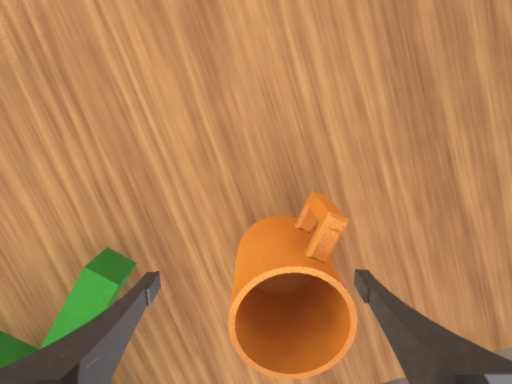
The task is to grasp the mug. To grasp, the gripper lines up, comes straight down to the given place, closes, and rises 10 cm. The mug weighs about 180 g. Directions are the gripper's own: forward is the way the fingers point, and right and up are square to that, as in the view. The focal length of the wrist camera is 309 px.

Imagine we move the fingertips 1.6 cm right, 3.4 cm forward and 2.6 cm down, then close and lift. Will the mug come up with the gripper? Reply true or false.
true

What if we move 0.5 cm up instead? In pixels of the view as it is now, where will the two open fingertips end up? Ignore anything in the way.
(159, 270) and (354, 268)

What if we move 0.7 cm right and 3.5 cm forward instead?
(189, 249) and (348, 247)

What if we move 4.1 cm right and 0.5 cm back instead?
(241, 283) and (441, 280)
